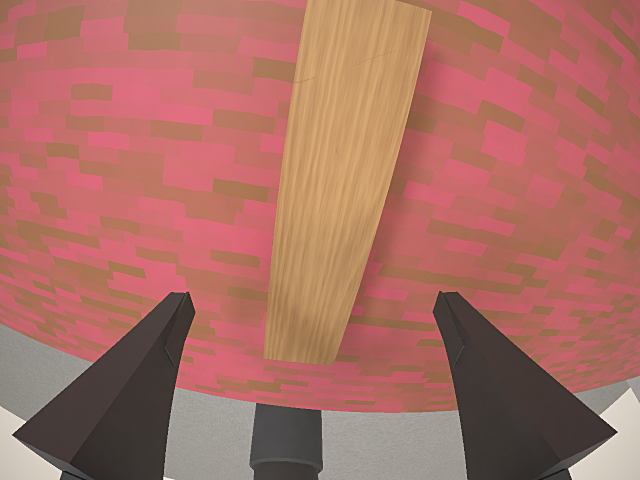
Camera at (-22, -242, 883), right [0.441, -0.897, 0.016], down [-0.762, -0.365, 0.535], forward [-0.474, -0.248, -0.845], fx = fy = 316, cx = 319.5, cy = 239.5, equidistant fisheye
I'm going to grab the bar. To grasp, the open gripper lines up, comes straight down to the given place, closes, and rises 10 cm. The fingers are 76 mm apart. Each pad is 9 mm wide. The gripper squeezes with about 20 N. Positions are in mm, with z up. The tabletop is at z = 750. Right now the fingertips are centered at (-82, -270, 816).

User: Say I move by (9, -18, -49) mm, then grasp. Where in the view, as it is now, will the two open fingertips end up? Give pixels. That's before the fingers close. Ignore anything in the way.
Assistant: (272, 222) and (443, 223)

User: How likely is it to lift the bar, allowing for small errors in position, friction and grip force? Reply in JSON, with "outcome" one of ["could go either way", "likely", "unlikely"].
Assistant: {"outcome": "could go either way"}

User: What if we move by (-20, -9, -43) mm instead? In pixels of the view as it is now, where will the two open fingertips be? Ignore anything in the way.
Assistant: (229, 272) and (395, 272)
